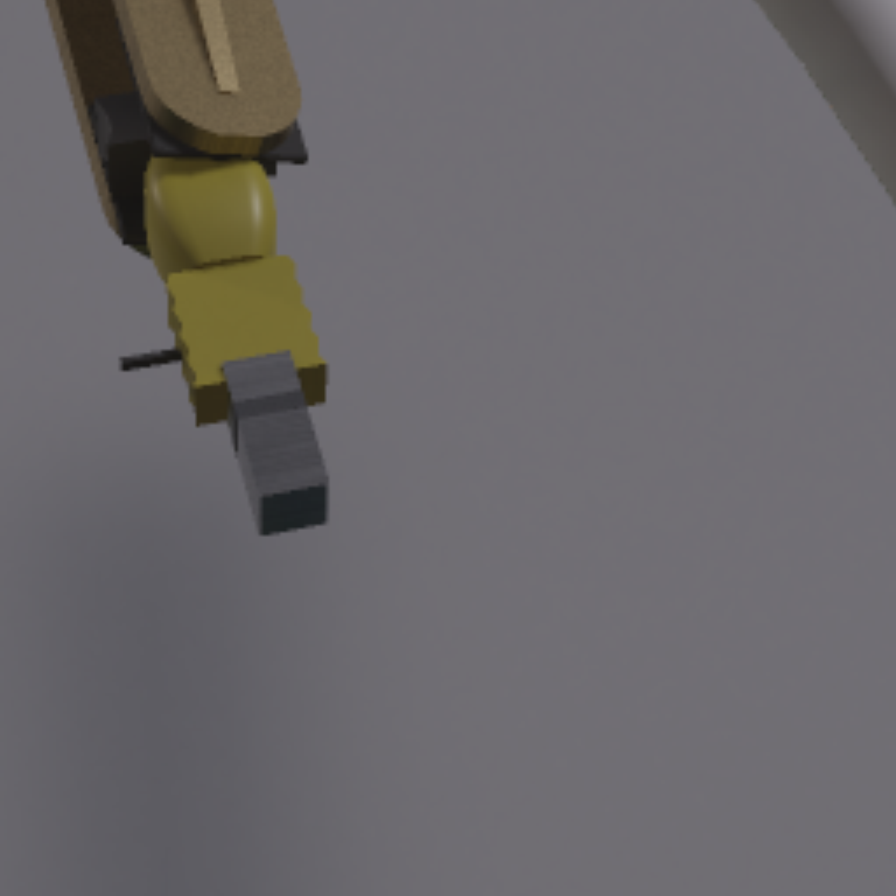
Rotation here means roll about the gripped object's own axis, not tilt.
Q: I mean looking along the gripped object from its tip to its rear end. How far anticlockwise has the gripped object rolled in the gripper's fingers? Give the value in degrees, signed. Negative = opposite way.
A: 16

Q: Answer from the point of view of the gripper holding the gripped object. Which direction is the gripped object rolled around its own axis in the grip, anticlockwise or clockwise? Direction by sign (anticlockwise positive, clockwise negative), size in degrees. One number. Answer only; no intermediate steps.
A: -16

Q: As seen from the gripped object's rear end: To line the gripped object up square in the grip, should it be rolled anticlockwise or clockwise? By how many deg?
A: 16 degrees anticlockwise
